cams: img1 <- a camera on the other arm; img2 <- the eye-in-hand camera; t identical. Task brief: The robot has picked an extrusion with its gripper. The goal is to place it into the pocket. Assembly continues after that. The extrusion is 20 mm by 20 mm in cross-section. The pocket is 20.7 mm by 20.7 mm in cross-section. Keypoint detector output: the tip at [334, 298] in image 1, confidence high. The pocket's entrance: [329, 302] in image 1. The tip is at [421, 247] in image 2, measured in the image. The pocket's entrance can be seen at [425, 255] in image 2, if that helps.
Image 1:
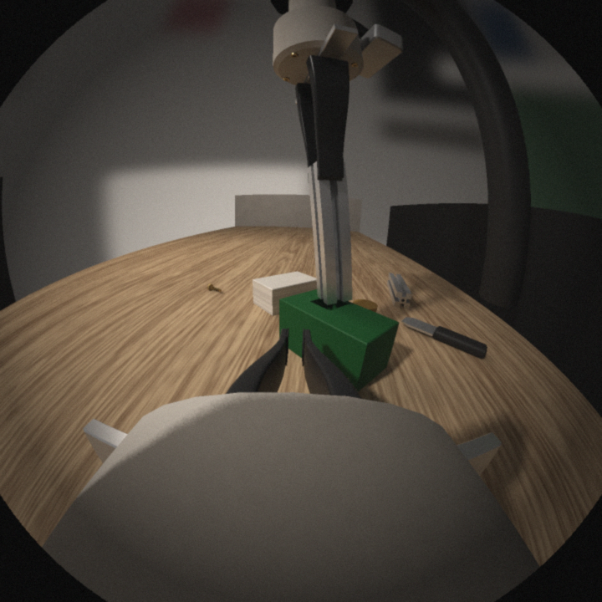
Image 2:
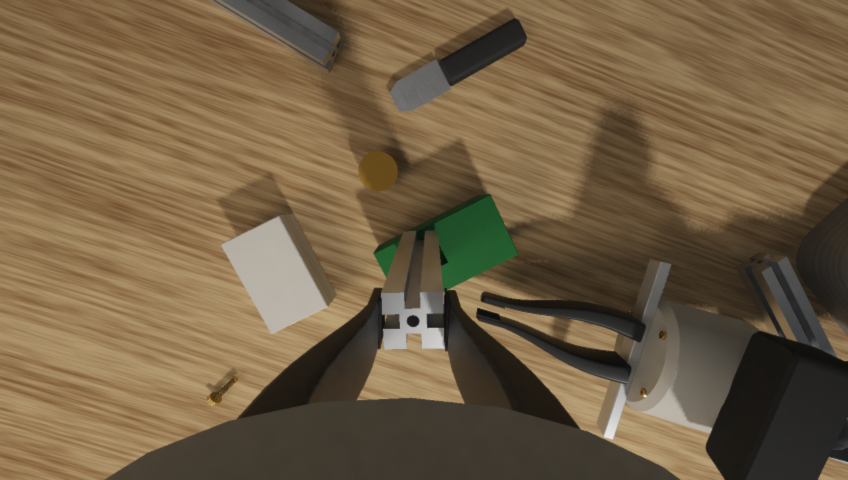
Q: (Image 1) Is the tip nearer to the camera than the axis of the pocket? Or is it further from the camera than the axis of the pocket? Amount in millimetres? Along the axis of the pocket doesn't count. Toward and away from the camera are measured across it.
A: Further, 4.6 mm
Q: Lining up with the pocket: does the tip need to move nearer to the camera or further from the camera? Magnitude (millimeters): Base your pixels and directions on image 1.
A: Nearer, 4.6 mm
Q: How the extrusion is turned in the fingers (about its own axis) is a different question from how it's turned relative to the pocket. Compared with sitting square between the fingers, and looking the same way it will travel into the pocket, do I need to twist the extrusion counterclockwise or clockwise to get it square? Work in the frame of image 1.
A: clockwise
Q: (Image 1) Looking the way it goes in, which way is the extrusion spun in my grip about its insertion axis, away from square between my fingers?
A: Counterclockwise
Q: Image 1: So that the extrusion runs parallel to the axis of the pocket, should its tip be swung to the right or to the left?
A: Left
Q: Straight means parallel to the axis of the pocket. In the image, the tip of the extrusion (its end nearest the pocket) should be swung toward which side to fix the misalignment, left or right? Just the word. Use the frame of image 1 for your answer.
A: left
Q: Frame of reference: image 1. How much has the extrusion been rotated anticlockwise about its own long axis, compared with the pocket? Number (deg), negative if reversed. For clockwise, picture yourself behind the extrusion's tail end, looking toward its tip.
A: -24.9
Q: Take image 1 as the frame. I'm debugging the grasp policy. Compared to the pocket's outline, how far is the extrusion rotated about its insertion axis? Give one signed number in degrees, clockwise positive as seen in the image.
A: 24.9°
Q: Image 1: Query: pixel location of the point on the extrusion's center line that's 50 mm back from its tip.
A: [331, 231]
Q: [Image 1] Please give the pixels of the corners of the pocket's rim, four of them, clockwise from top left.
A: [309, 301], [328, 295], [348, 303], [330, 310]
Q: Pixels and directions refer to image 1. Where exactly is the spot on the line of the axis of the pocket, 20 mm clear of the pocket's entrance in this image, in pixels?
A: [331, 276]
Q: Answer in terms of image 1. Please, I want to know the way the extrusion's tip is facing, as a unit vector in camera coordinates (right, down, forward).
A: [0.09, 0.93, 0.35]
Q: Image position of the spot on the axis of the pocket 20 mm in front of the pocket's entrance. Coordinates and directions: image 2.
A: [427, 260]
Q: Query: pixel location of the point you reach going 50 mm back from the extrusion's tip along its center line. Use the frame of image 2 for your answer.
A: [418, 274]
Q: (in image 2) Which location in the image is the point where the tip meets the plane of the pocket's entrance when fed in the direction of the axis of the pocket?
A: [421, 246]
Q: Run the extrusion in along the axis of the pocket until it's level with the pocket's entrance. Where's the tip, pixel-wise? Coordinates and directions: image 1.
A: [334, 300]
